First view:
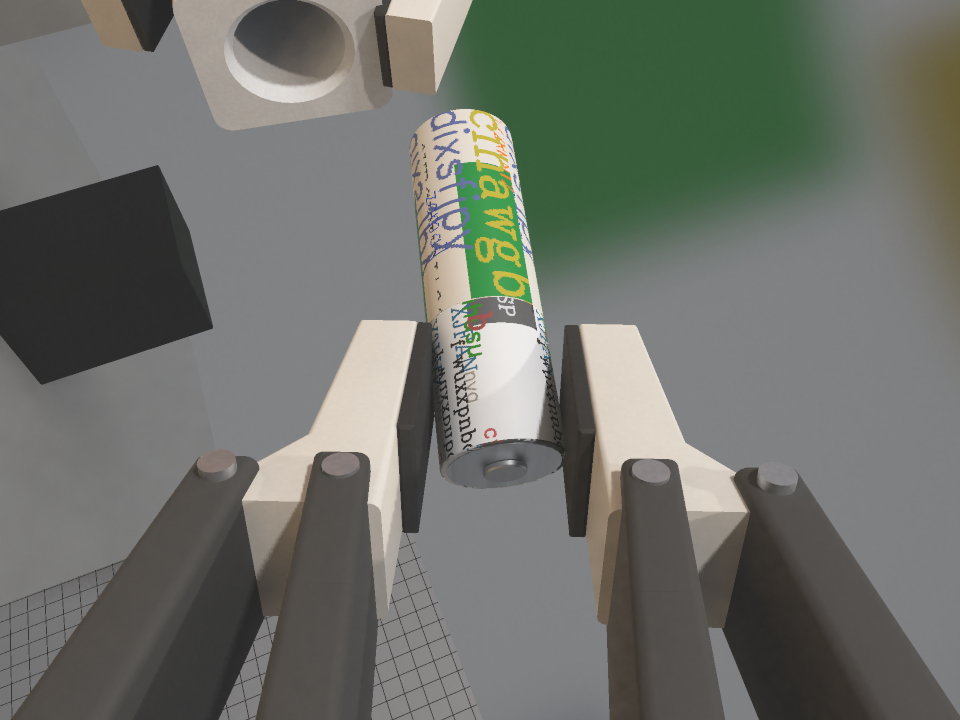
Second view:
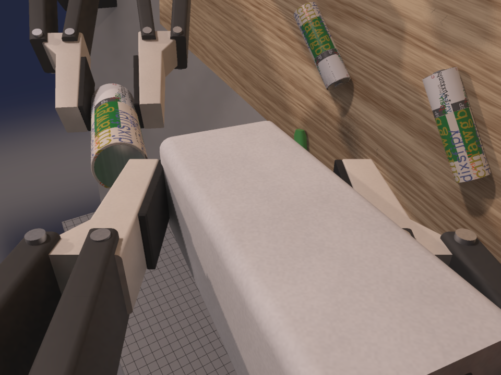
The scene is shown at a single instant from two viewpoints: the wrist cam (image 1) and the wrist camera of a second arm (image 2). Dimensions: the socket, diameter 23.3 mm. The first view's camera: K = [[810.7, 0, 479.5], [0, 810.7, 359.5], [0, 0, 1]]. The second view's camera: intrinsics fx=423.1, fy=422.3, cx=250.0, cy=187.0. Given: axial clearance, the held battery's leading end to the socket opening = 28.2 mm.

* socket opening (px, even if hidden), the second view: (222, 174)
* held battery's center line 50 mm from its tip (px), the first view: (489, 360)
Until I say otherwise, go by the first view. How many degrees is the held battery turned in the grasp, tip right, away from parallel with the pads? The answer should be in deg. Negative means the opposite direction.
-8
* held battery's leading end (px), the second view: (120, 167)
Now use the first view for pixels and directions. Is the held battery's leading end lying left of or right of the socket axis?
right
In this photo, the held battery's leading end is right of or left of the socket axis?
right
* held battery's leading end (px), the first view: (460, 146)
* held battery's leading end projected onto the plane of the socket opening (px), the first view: (434, 51)
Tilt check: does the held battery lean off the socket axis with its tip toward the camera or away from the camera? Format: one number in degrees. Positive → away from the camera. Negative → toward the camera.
1
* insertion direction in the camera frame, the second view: [0.40, 0.48, -0.78]
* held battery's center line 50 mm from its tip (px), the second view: (114, 117)
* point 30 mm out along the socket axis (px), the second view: (196, 139)
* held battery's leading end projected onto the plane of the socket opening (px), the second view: (134, 206)
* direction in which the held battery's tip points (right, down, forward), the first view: [-0.11, -0.87, 0.48]
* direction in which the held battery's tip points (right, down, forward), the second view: [0.30, 0.51, -0.81]
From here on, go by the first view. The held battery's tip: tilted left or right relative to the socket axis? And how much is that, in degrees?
right, 6°
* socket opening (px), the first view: (290, 53)
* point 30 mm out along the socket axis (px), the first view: (307, 160)
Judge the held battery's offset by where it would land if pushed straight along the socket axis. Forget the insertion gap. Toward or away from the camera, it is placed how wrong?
Too far away from the camera
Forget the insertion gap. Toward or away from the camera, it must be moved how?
Toward the camera
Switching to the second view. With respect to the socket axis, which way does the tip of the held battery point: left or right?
left
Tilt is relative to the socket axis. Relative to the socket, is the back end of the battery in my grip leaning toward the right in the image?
Yes
